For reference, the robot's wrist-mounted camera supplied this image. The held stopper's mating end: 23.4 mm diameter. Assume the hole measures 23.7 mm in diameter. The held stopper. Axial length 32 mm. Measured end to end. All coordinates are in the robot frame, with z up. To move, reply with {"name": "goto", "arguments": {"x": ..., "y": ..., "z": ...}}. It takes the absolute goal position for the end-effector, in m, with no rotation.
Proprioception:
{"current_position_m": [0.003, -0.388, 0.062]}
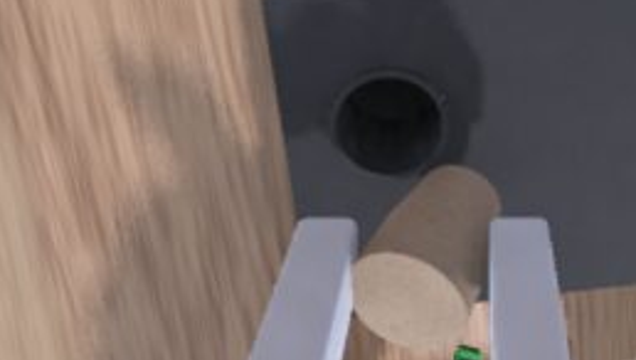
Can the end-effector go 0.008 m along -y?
{"name": "goto", "arguments": {"x": 0.003, "y": -0.396, "z": 0.062}}
